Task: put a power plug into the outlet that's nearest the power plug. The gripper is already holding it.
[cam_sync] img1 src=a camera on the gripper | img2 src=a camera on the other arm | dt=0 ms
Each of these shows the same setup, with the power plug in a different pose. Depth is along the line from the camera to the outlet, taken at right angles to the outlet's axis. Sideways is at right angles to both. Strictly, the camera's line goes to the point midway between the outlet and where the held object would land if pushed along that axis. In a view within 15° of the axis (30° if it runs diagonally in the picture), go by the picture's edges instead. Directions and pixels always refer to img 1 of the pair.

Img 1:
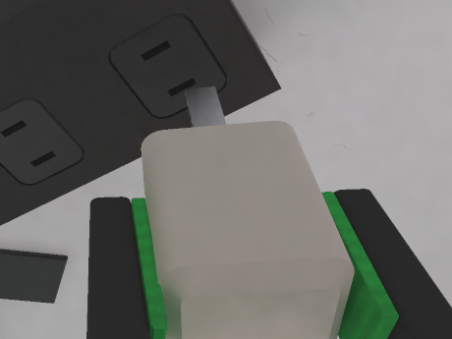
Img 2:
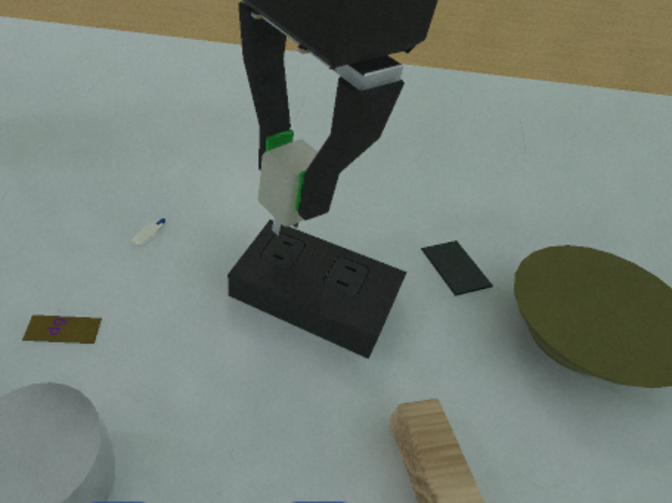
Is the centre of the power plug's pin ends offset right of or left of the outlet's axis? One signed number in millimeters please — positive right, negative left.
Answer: 4

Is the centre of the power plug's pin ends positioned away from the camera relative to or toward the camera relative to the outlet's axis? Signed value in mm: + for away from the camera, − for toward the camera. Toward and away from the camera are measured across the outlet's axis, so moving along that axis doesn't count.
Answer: 5

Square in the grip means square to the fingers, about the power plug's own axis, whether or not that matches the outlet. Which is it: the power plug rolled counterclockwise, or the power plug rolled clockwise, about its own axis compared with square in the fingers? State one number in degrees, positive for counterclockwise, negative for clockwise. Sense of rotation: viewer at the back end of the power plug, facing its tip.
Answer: 7

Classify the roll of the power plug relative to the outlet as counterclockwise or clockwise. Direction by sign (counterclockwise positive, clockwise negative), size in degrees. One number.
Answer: -27

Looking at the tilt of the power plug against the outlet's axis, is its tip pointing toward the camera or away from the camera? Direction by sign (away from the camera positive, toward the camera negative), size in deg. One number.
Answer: -1

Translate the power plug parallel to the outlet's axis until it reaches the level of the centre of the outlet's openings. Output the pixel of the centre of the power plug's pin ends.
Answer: [189, 80]

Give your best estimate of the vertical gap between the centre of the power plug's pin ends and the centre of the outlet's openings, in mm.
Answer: 12 mm

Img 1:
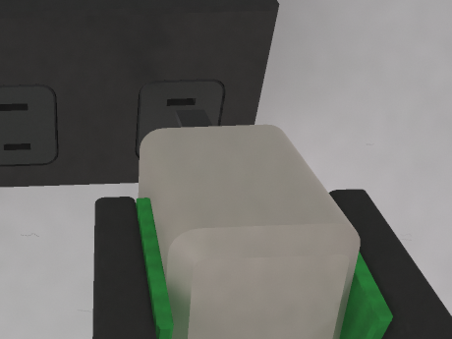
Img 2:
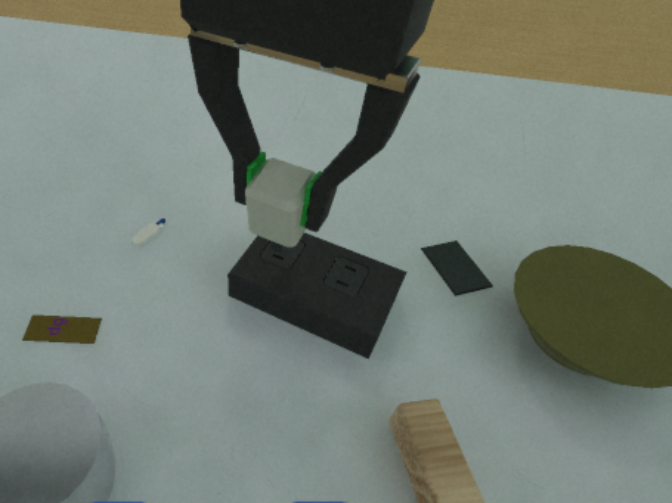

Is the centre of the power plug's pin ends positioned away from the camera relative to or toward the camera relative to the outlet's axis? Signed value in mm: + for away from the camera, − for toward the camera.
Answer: -6

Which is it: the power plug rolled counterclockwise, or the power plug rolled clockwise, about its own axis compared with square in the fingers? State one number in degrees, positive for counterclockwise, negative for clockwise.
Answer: 0

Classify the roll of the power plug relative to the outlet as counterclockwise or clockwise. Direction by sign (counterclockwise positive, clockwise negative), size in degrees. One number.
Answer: 0

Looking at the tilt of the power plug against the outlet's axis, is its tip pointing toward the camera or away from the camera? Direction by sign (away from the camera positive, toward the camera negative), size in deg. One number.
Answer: 10

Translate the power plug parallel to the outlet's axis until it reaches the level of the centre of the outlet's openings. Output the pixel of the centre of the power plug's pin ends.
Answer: [177, 104]

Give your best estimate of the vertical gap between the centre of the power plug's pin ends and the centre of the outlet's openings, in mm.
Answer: 12 mm

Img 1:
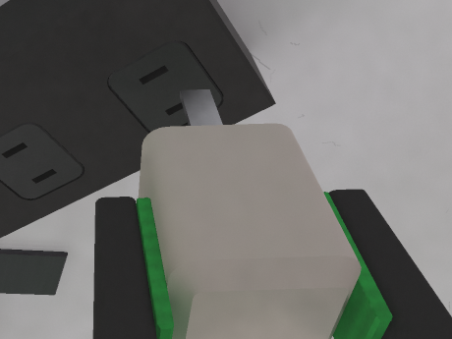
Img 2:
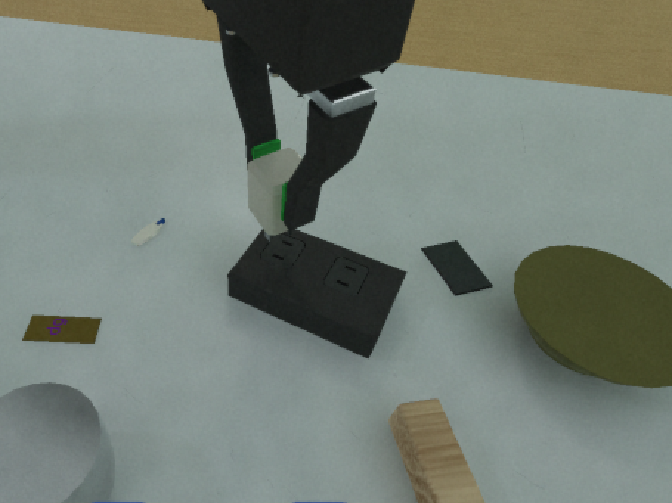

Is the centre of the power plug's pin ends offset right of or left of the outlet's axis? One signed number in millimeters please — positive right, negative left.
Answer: 4

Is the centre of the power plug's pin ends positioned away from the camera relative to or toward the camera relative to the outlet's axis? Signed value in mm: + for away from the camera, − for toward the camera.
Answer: -1

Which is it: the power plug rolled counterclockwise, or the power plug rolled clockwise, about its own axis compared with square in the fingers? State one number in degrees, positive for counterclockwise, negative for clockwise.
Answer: 0

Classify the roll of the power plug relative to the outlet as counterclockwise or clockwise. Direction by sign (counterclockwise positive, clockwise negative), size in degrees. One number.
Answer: -34

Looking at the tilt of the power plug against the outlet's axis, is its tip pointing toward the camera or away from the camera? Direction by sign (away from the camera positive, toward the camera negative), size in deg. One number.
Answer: 4

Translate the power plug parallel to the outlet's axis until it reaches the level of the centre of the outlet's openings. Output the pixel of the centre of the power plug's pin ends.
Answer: [180, 83]

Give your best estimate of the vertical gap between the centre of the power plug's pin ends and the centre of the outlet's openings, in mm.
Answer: 10 mm

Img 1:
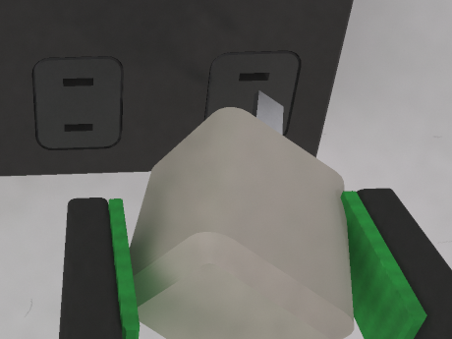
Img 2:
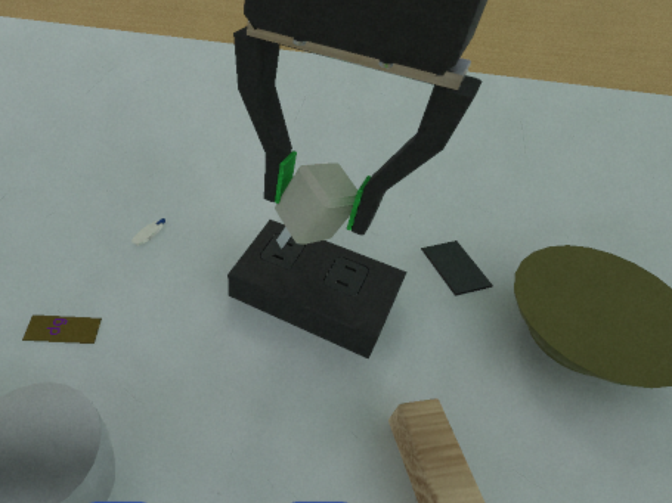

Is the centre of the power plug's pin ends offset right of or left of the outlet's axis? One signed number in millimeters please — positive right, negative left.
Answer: -2

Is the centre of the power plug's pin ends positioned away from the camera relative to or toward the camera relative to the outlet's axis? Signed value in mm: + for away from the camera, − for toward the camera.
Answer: -4

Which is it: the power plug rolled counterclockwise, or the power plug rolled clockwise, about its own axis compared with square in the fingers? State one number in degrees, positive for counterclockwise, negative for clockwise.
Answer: -30

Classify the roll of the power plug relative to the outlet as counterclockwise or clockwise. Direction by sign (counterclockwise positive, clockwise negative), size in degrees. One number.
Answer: -31

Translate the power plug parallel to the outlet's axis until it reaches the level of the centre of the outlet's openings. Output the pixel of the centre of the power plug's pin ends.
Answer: [235, 91]

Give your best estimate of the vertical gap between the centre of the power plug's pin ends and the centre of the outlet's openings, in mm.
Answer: 10 mm

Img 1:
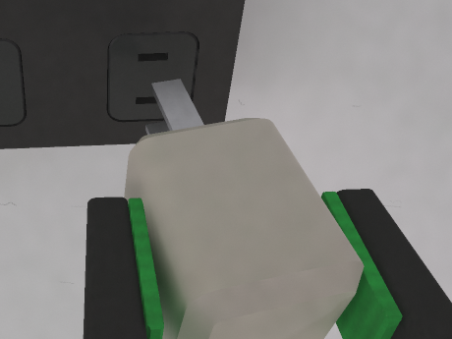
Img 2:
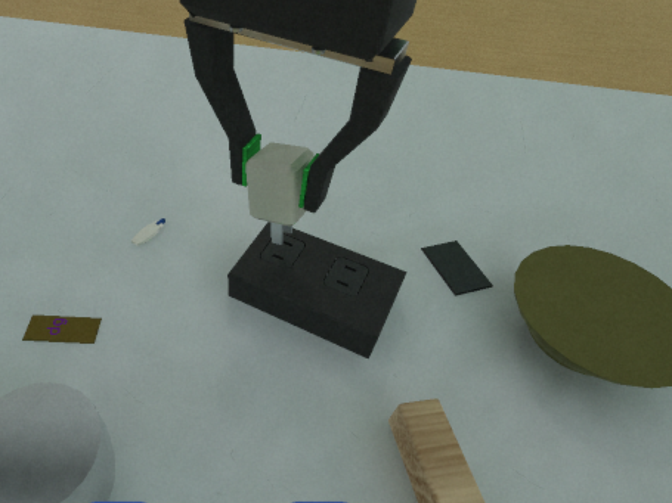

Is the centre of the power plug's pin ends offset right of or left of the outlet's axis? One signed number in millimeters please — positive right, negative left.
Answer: 1

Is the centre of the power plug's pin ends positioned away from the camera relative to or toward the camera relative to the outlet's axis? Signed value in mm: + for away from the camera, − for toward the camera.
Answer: -3

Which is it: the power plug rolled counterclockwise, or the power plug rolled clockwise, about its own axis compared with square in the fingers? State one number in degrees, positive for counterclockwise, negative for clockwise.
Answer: -1

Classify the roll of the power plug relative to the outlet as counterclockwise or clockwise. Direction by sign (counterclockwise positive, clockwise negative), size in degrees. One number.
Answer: -1

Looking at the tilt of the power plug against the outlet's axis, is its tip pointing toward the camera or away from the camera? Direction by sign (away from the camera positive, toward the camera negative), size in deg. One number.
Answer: -10

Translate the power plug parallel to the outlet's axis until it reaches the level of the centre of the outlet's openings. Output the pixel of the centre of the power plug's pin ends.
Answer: [152, 69]

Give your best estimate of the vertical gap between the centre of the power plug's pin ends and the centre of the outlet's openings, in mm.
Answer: 12 mm

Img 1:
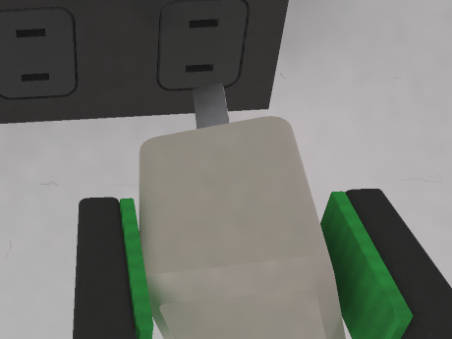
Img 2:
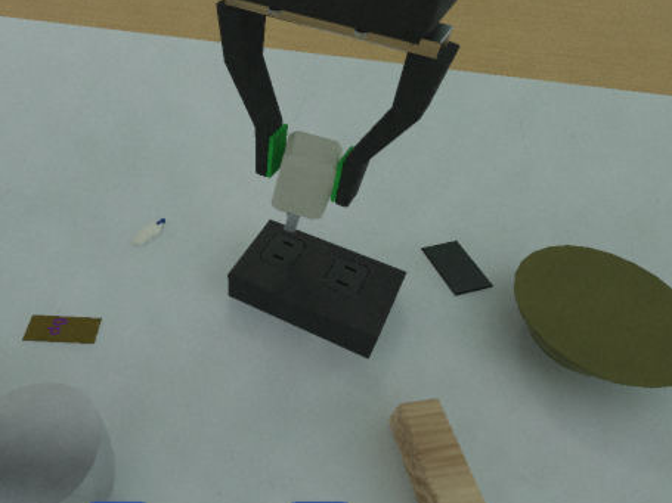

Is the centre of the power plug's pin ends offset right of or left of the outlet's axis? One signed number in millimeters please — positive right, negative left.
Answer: -2

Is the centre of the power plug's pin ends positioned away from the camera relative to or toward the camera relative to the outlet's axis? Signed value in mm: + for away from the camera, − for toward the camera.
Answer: 4

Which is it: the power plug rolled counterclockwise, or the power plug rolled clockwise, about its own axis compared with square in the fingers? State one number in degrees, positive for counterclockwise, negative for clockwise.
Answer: 20

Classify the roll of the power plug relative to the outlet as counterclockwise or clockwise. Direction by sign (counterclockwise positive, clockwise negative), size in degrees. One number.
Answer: 18

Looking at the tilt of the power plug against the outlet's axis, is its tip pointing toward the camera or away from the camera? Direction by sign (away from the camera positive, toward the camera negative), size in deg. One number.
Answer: -1

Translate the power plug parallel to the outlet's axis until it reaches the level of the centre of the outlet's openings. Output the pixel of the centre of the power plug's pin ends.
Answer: [196, 62]

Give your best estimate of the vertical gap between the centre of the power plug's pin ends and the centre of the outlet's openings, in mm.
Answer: 18 mm
